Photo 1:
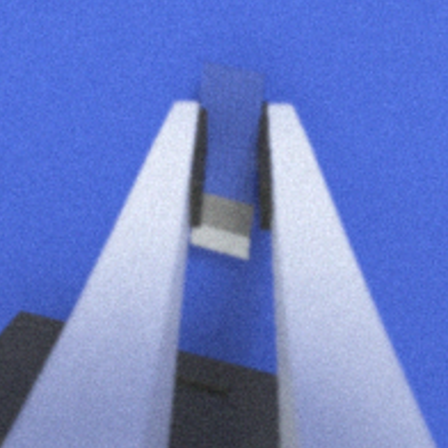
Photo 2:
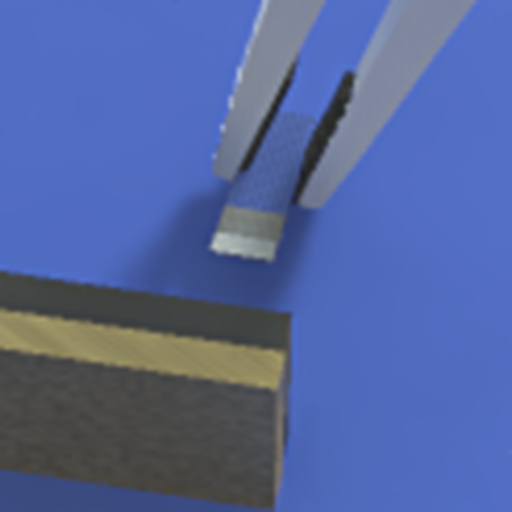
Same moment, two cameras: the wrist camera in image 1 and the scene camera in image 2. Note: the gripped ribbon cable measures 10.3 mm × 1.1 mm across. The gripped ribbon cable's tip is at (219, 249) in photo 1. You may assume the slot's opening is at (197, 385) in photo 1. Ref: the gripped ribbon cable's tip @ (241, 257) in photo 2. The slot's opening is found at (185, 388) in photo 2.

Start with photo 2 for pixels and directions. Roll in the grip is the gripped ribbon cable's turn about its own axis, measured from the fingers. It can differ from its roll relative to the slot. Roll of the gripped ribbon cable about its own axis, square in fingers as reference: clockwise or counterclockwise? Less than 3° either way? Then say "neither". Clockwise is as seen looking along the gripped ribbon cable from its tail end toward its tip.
Clockwise
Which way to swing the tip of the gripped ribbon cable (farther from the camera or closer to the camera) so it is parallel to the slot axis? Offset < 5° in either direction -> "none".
none
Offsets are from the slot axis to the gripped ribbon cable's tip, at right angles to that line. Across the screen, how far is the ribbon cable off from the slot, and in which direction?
3.8 mm to the right
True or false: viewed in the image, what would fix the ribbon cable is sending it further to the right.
False
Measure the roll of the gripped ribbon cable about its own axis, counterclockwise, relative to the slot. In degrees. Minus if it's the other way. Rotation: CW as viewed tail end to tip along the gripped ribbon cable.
-2
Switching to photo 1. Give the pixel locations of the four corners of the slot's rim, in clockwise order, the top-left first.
(170, 373), (230, 388), (226, 397), (165, 381)
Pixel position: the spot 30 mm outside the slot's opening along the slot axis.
(198, 236)
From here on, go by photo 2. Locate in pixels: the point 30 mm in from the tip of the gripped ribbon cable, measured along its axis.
(283, 126)
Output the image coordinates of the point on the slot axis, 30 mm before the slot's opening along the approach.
(219, 246)
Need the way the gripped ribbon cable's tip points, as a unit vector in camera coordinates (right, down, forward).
[-0.23, 0.71, -0.67]
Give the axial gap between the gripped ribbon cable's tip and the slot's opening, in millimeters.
28.4 mm
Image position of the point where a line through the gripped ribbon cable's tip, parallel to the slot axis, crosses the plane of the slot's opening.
(209, 391)
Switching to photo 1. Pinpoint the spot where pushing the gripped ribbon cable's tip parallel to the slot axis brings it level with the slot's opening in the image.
(218, 390)
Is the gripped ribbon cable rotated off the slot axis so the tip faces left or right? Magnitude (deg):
Left, 3°
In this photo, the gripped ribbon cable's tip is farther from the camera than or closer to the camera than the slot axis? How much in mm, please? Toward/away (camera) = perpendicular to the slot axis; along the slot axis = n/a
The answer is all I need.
Closer, 1.3 mm
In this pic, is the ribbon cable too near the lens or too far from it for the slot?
Too near
